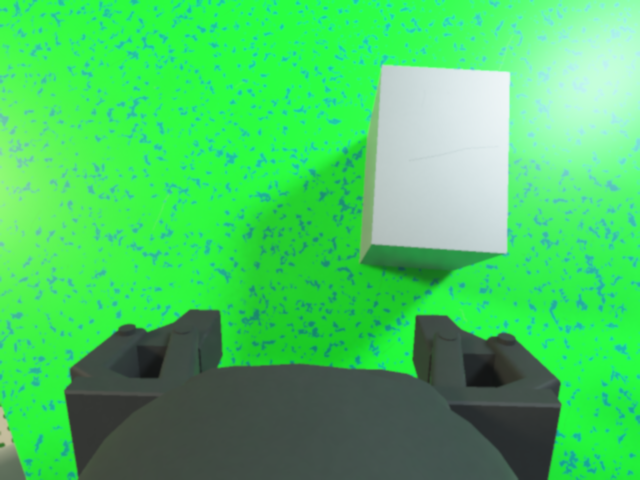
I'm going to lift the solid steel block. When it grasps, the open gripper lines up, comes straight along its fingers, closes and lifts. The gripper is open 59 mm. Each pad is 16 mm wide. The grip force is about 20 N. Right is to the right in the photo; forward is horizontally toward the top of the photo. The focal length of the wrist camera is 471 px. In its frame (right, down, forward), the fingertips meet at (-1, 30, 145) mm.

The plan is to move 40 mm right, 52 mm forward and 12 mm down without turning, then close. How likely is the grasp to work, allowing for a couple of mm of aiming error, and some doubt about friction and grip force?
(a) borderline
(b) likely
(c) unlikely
b

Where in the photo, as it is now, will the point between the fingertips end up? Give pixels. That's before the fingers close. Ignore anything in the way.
(433, 181)

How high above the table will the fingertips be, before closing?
54 mm

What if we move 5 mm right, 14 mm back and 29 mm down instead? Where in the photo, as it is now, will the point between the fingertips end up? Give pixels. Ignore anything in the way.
(333, 370)

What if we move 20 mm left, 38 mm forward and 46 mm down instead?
(273, 237)

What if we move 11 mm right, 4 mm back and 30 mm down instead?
(349, 343)

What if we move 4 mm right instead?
(328, 336)
